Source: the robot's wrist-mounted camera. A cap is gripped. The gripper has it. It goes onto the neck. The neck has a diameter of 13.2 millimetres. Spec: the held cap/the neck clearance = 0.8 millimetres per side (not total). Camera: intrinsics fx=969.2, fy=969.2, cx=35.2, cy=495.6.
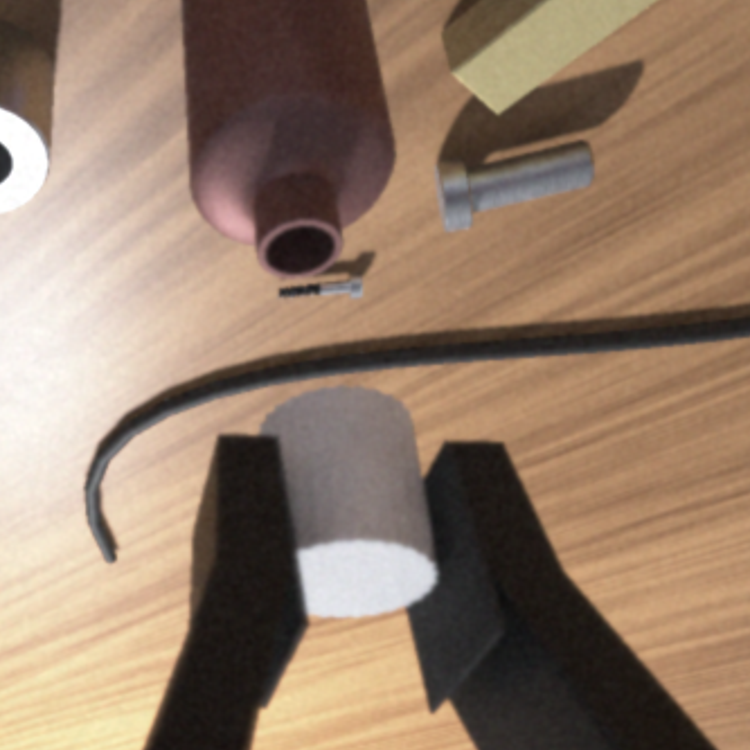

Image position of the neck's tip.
(299, 250)
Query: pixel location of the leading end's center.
(333, 432)
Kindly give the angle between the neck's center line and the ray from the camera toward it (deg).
46.9
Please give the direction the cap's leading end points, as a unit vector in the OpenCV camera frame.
[0.08, -0.84, 0.53]
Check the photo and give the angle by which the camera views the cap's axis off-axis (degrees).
54.1
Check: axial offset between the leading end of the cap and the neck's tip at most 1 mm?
No
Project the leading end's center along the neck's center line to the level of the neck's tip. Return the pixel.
(310, 250)
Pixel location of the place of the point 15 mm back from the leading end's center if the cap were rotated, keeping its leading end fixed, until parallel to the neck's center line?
(346, 528)
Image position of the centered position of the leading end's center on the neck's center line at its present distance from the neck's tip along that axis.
(321, 432)
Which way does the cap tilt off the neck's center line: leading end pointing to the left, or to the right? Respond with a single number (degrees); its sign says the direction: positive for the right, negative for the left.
+1.2
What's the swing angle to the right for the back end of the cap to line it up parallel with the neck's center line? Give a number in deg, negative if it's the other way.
+1.2
